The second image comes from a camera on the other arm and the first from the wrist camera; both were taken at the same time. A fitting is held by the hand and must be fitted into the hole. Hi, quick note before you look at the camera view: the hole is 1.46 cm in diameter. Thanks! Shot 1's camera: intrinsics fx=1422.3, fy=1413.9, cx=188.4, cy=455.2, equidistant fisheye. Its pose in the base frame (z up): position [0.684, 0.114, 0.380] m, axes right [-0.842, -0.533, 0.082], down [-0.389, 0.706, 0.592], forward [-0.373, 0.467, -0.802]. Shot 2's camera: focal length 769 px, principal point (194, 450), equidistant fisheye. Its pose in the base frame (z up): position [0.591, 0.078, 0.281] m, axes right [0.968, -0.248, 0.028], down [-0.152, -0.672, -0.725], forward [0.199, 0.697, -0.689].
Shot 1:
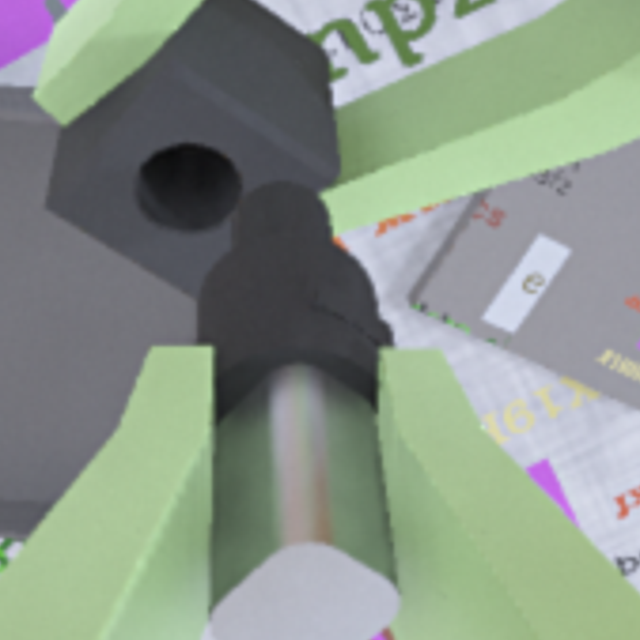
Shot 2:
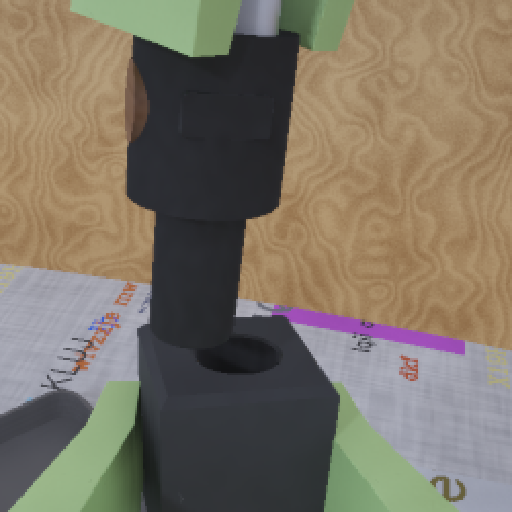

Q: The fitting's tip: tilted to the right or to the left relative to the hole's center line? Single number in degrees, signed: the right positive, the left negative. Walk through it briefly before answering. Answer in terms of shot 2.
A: Tip at (190, 328)
30 mm back along its center line: (207, 139)
If it were straight, that would be at (193, 135)
The difference has a component of 14.6 px to the right
At about 7.29 px/mm, that's 14.6 / 7.29 = 2.0 mm
Its rear end leans asin(2.0 / 30) = 4° that way, so its tip points to the left
So: -4

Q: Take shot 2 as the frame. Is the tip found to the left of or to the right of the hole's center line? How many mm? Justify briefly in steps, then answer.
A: Tip at (190, 328), hole at (236, 352)
Gap along the axis ≈ 9.0 mm
Pushed straight in, it lands at (190, 379)
Its miss has a component of 45.8 px to the left
Scale that way ≈ 6.07 px/mm
Offset = 45.8 / 6.07 = 7.5 mm
So: Left, 7.5 mm

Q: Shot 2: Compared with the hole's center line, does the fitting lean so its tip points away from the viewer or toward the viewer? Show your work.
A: If it were straight, the fitting would be seen about 65° from end-on
It's seen about 61° from end-on
Its rear end leans 65 - 61 = 4° toward the viewer, so its tip points away from the viewer
So: Away

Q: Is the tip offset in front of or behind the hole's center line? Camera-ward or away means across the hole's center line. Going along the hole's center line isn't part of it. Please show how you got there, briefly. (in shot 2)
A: Shot 2: tip at (190, 328), hole at (236, 352)
Shot 1: tip at (282, 222), hole at (188, 189)
Let g be the gap along the axis, d the offset away from shot 2's camera, and s the offset to the right in shot 2
s ≈ -7.5 mm
In shot 2 it looks 3.4 mm out along the axis: 0.89 g + 0.45 d + 0.01 s = 3.4
In shot 1 it looks 12.6 mm across the axis (right is positive): -0.73 d - 0.69 s = 12.6
Solving: g = 9.0 mm, d = -10.2 mm
So: In front
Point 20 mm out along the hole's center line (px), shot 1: (183, 275)
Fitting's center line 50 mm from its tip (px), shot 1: (295, 455)
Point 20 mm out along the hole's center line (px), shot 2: (241, 241)
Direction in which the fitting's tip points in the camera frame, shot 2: [-0.08, 0.79, 0.61]
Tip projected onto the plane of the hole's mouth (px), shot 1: (280, 185)

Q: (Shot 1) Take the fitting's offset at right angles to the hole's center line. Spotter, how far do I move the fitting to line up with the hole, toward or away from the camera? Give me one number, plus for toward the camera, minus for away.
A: -0.8 mm
